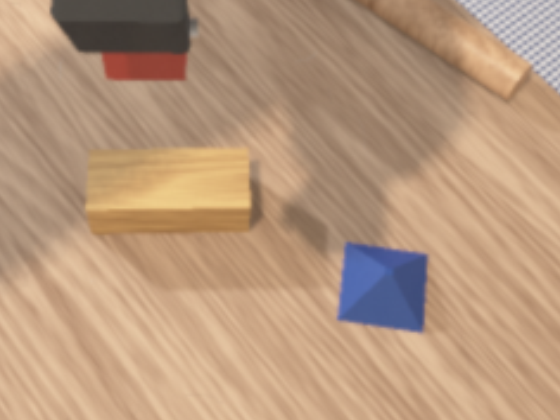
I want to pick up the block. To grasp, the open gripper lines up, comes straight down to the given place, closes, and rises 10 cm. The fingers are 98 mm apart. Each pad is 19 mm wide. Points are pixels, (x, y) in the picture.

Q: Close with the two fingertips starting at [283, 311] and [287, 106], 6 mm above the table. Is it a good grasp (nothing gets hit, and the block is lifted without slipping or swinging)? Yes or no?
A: No
